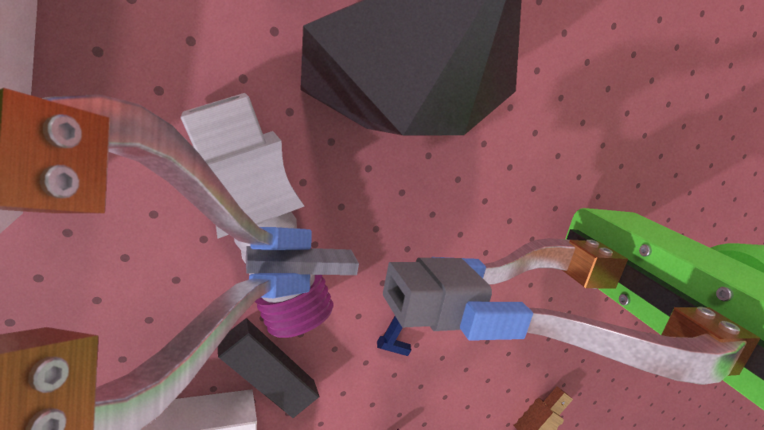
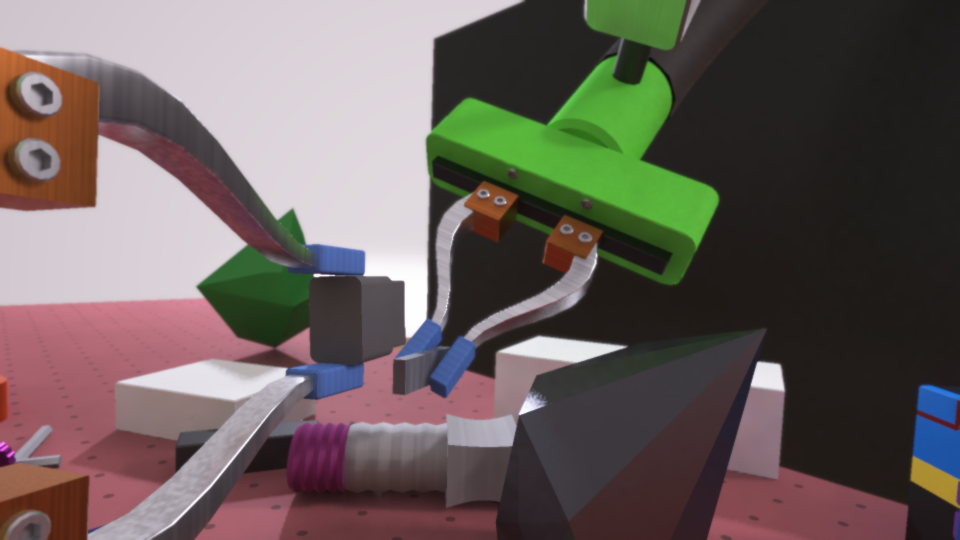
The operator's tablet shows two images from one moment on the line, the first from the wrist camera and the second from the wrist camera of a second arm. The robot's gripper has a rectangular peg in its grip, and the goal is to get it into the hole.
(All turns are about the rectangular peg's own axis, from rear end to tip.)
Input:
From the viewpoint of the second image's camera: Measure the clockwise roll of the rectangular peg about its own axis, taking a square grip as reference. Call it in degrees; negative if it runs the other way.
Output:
-23.1
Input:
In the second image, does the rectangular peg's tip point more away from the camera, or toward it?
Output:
Toward
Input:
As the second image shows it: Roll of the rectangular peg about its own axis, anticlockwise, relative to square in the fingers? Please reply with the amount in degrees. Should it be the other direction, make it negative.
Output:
23.1
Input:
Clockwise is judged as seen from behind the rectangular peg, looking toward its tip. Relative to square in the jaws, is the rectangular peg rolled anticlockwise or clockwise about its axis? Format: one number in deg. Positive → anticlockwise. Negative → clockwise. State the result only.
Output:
-23.1
